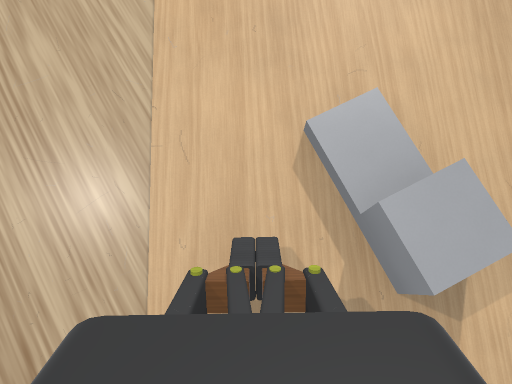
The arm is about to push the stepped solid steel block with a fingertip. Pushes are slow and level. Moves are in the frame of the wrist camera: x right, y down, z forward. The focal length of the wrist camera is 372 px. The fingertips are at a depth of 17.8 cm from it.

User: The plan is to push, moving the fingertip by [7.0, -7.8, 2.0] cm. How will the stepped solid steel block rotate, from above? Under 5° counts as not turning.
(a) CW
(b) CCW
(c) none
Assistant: a

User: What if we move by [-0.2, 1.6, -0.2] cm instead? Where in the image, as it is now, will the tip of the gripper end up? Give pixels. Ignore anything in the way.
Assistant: [252, 288]
